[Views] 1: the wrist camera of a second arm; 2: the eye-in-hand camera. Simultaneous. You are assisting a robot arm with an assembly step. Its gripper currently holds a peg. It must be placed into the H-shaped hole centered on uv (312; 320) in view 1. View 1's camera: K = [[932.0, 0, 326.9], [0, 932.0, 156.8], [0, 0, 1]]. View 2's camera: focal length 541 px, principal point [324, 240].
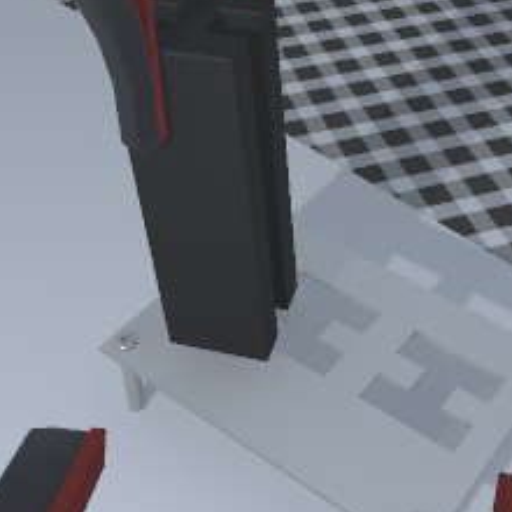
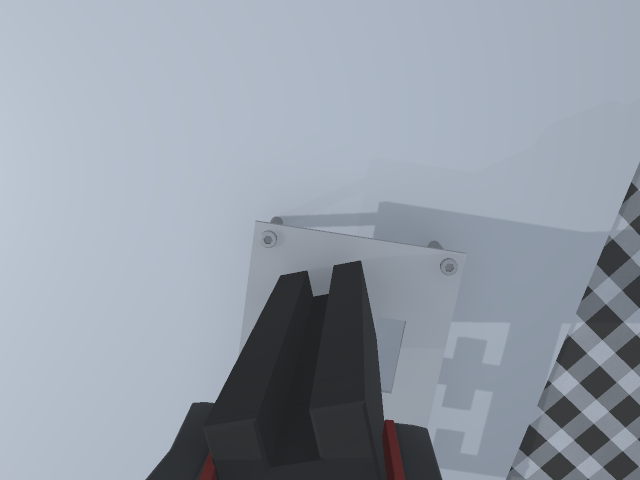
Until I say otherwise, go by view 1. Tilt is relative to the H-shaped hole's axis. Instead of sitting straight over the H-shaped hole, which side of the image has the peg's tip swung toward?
Right
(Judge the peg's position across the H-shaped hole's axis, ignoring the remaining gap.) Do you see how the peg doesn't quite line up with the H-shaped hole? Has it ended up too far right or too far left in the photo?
It's ended up too far left.
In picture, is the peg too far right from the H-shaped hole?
No
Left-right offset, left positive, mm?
22.6 mm
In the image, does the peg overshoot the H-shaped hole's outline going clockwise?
No.
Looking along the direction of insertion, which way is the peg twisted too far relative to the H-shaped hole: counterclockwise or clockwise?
counterclockwise
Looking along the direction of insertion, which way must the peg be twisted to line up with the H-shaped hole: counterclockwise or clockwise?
clockwise
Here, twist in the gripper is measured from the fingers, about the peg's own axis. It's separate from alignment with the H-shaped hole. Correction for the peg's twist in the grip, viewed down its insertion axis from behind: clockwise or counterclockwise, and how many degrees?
Clockwise 18°
